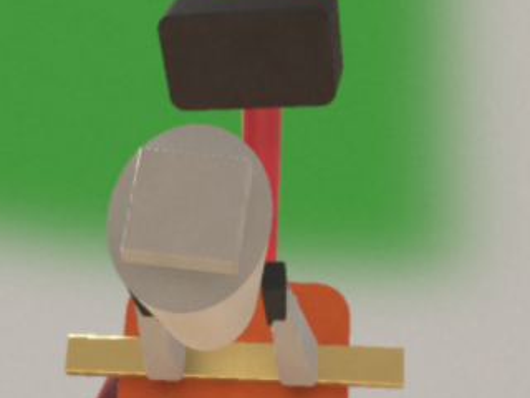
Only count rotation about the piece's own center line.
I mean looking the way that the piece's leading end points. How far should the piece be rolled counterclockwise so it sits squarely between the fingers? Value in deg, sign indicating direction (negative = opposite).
-4.9
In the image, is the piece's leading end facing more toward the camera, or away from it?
Toward
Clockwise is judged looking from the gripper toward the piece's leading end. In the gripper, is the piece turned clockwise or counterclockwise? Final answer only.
Counterclockwise
